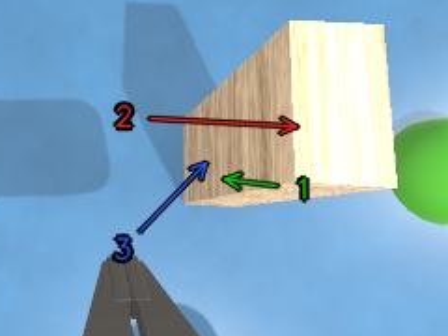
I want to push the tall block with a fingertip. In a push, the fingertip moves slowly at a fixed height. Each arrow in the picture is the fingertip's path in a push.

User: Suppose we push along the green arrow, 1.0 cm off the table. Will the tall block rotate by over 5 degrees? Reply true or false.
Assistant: true
